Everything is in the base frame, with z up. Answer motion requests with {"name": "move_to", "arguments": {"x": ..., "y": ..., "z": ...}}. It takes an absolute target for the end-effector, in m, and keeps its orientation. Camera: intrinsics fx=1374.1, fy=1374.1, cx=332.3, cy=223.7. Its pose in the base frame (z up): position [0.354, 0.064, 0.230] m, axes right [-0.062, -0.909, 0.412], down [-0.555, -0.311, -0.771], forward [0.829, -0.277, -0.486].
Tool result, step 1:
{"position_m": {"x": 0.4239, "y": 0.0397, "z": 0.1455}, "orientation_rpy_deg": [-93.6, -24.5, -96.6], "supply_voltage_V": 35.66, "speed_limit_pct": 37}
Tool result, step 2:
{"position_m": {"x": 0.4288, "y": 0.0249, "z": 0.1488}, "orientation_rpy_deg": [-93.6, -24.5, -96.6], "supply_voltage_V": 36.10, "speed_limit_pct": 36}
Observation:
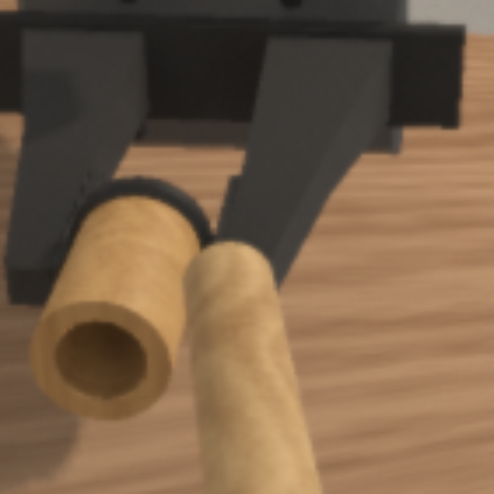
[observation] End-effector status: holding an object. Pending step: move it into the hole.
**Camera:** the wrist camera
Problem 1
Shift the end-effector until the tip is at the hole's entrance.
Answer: {"name": "move_to", "arguments": {"x": 0.4372, "y": 0.0334, "z": 0.1246}}
